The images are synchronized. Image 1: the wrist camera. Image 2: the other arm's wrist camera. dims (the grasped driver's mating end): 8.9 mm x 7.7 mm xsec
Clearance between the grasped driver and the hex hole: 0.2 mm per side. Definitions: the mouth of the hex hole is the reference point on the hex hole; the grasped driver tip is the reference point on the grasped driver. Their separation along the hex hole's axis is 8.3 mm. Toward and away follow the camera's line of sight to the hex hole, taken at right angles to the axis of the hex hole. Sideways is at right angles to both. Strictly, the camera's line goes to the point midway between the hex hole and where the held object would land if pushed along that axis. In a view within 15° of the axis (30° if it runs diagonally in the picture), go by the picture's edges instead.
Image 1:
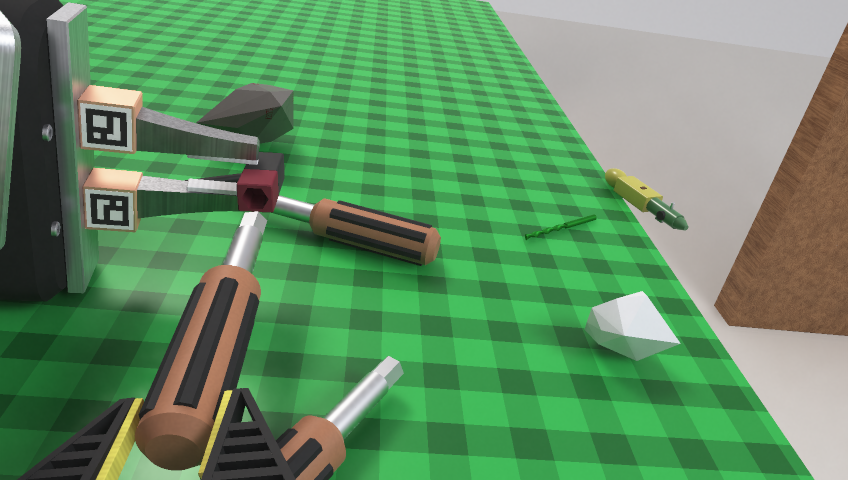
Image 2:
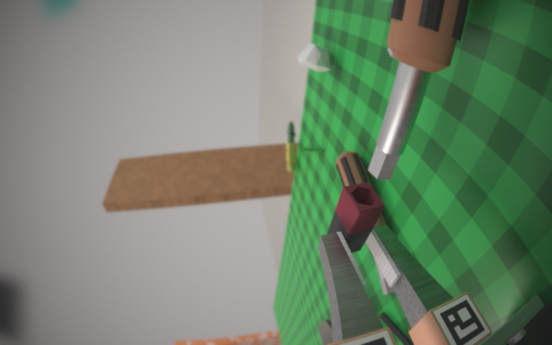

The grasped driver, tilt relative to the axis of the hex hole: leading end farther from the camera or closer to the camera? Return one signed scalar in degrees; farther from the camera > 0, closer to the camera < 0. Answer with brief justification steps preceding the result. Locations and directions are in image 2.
If it were straight, the grasped driver would be seen about 56° from end-on
It's seen about 56° from end-on
Its back end leans 56 - 56 = 0°
Answer: 0

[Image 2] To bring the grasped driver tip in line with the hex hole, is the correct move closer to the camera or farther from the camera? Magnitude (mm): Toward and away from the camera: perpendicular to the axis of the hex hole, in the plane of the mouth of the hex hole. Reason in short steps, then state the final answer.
Image 2: leading end at (380,172), hex hole at (364,195)
Image 1: leading end at (254,221), hex hole at (255,198)
Let g be the gap along the axis, d the offset away from image 2's camera, and s the offset to the right in image 2
s ≈ 1.9 mm
In image 2 it looks 8.7 mm out along the axis: 0.76 g + 0.65 d - 0.01 s = 8.7
In image 1 it looks 2.5 mm across the axis (right is positive): 0.9 d - 0.44 s = 2.5
Solving: g = 8.3 mm, d = 3.7 mm
Answer: 3.7 mm closer

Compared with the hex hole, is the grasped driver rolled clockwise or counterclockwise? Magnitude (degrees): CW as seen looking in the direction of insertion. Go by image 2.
9° counterclockwise

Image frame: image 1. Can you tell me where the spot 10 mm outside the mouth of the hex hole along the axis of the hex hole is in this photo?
(249,212)

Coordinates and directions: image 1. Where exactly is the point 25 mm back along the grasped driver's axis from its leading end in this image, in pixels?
(239,262)

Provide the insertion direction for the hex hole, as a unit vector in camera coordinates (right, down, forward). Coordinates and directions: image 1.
[-0.05, -0.51, 0.86]

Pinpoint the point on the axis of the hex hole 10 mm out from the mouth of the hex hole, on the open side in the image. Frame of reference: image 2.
(373,172)

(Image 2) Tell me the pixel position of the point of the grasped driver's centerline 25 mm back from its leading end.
(405,101)

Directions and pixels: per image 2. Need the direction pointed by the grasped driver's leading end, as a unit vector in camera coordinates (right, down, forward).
[-0.06, 0.77, 0.64]

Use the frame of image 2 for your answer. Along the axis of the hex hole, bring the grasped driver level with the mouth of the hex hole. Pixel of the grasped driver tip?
(372,191)

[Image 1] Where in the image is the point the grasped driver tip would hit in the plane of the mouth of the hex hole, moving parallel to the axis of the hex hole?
(258,209)
